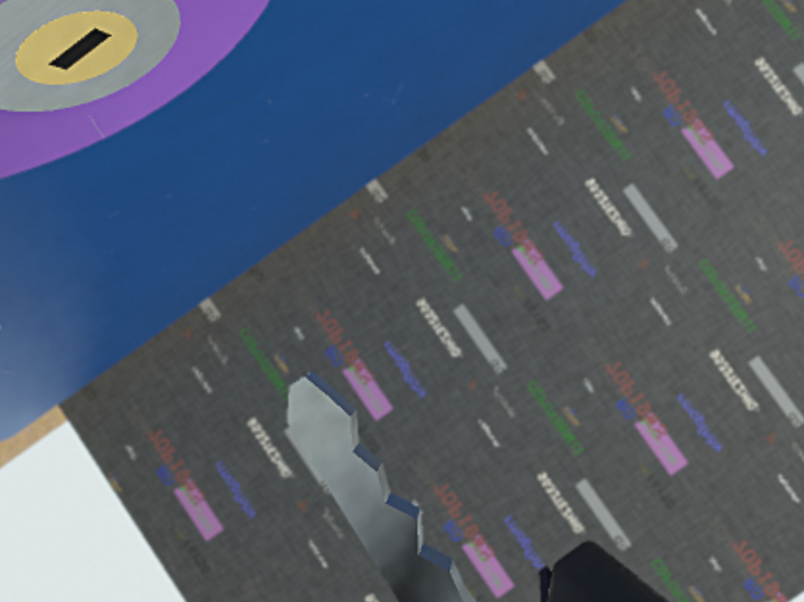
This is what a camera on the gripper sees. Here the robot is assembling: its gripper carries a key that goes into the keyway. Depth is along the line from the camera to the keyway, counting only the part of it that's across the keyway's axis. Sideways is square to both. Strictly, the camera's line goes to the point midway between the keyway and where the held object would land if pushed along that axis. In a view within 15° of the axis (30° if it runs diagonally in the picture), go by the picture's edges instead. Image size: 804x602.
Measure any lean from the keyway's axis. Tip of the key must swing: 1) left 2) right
1
